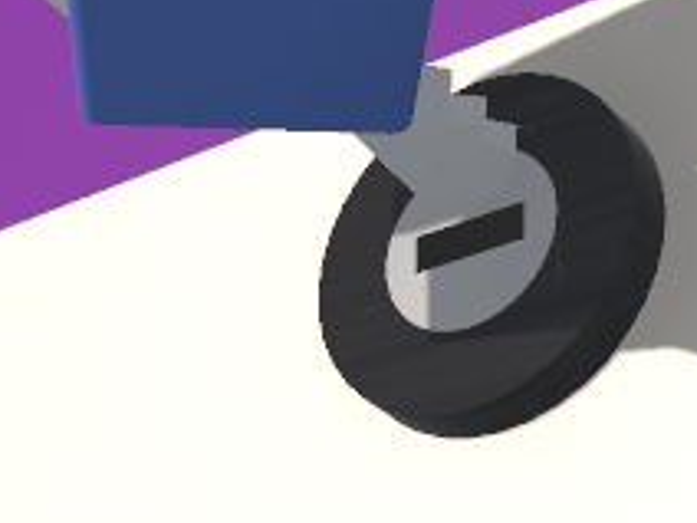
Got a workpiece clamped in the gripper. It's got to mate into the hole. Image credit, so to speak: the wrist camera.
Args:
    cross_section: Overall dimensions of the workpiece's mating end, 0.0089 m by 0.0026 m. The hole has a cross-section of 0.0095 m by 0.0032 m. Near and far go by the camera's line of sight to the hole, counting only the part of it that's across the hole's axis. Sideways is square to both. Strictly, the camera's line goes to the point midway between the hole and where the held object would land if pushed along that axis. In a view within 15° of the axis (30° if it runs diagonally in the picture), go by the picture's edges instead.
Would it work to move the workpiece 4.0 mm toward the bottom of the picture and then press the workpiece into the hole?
Not yet. Tilt the workpiece's rear end 4.1° toward the bottom of the picture and 4.4° nearer to the camera, pivoting on its tip. Then make that move, and push it straight in.
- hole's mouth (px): (469, 237)
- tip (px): (488, 182)
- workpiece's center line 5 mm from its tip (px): (449, 142)
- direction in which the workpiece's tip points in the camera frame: [0.60, 0.59, 0.54]
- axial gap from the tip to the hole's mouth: 2.4 mm
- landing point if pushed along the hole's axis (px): (506, 197)
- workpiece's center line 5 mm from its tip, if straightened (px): (449, 148)
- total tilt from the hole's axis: 6.0°
